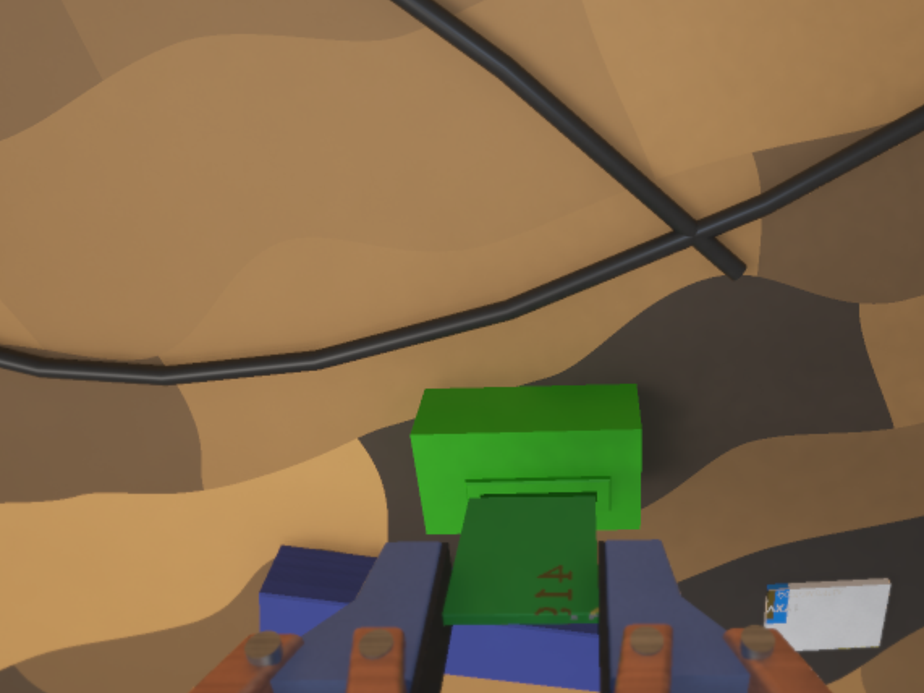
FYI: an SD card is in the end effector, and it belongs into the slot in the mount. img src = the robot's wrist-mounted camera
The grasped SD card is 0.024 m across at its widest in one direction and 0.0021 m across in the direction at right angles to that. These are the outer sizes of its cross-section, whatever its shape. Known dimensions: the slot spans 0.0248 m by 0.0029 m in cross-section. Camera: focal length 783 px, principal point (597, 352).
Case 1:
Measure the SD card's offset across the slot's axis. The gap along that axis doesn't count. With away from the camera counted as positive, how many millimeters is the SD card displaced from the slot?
-10.2 mm

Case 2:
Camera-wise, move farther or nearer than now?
Farther

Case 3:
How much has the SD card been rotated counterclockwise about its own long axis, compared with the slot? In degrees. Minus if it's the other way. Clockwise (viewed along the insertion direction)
-1

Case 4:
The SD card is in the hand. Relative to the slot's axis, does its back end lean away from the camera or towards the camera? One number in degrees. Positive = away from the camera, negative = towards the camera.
-7
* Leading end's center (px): (532, 501)
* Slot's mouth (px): (539, 498)
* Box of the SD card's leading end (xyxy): [469, 495, 595, 506]
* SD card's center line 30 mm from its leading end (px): (521, 610)
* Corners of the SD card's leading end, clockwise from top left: (469, 497), (595, 495), (595, 505), (469, 506)
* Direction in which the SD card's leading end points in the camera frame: [-0.02, -0.40, 0.92]
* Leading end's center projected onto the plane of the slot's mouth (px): (535, 459)
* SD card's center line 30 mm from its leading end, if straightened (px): (522, 627)
